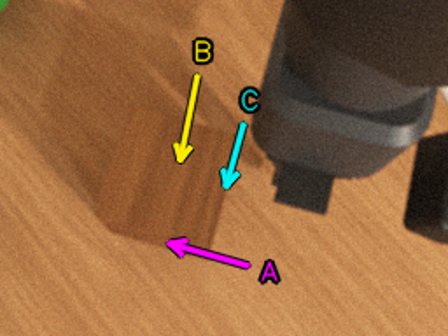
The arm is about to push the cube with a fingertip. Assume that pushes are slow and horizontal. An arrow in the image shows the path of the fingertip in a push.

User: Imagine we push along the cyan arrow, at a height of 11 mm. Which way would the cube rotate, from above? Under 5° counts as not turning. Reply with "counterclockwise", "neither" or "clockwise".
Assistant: clockwise
